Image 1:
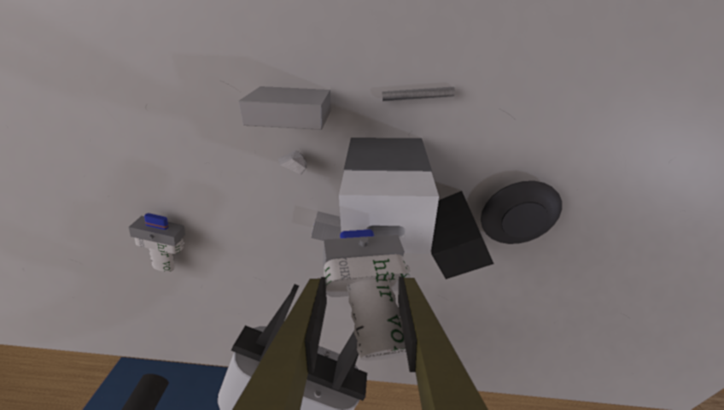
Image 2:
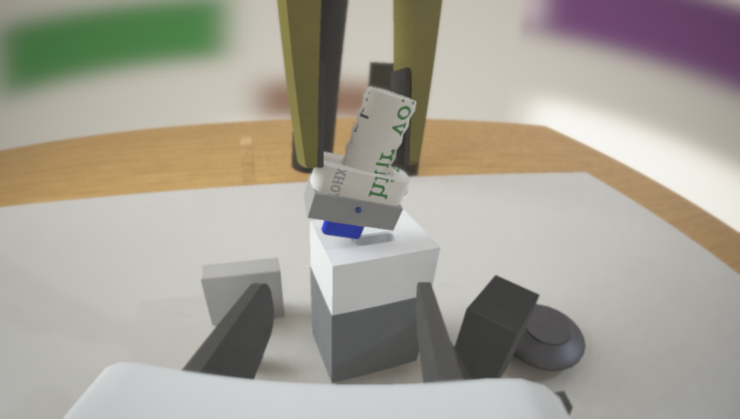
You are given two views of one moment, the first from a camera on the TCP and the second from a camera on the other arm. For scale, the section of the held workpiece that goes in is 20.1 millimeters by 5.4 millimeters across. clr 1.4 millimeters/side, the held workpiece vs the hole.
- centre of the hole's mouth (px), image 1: (385, 231)
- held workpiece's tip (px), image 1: (356, 233)
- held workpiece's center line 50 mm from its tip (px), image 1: (374, 308)
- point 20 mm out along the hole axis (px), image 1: (386, 254)
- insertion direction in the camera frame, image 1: [0.05, -0.55, 0.83]
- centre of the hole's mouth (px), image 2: (375, 238)
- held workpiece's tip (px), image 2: (340, 234)
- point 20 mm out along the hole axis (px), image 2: (378, 202)
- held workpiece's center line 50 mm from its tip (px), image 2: (375, 140)
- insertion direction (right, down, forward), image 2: [-0.07, 0.89, 0.46]
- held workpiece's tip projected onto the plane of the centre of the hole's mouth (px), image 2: (340, 241)
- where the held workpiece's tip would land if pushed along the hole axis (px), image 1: (356, 228)
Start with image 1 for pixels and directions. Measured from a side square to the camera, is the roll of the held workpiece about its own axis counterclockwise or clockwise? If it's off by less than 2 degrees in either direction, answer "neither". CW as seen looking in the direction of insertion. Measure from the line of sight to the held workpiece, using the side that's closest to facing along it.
clockwise
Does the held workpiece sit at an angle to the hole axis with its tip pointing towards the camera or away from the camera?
towards
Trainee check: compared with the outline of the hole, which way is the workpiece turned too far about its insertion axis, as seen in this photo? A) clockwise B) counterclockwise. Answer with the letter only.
A
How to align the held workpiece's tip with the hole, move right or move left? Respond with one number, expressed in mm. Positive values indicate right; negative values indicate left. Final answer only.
17.6
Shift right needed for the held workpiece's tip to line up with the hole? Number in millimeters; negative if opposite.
17.6
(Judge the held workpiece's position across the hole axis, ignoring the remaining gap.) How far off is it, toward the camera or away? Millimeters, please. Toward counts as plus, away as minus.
+1.4 mm
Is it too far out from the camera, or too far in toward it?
Too far in toward the camera, 1.4 mm.
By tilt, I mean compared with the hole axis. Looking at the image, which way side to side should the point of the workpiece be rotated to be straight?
Right
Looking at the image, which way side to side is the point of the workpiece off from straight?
Left
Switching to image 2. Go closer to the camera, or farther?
Farther.
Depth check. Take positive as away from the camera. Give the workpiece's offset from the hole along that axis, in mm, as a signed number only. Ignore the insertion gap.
-4.7
